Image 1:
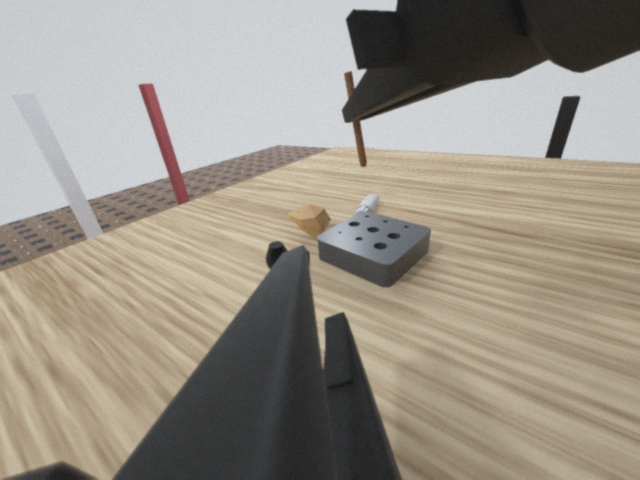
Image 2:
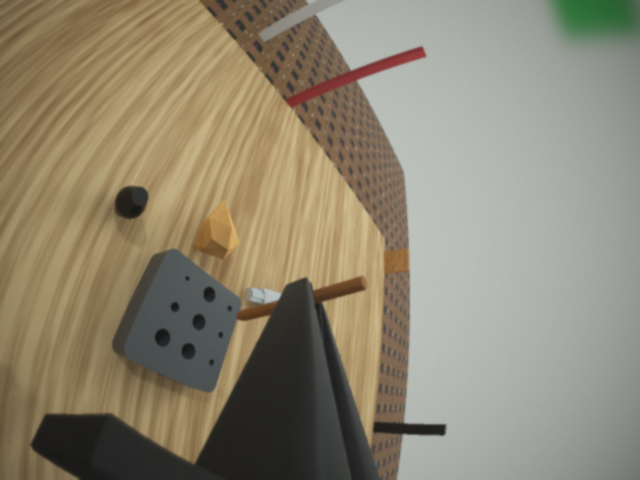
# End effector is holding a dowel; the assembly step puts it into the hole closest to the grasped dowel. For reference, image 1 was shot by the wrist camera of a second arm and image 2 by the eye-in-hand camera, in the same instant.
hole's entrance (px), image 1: (359, 238)
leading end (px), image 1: (363, 166)
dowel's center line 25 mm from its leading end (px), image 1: (358, 132)
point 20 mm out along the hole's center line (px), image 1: (358, 218)
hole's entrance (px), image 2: (175, 307)
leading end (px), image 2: (238, 316)
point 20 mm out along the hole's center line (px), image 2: (192, 306)
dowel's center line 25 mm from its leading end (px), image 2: (280, 306)
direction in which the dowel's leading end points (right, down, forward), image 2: [-0.84, 0.32, 0.44]
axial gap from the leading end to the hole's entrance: 65.6 mm
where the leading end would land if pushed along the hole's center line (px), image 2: (168, 315)
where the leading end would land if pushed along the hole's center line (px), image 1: (364, 241)
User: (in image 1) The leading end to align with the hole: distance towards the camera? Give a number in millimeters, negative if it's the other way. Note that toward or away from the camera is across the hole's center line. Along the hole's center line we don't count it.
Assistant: -5.6
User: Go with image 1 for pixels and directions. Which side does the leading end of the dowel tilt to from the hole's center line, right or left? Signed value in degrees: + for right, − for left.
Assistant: 9
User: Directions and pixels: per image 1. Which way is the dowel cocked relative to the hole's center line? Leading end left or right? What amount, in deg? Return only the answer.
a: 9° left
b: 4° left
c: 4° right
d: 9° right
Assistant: d
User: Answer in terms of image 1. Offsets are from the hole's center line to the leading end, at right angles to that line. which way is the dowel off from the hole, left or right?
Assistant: right
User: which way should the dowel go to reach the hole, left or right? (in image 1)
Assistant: left
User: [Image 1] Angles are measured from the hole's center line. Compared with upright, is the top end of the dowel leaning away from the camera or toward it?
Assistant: away
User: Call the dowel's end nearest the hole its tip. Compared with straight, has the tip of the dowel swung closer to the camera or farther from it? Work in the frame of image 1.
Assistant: closer
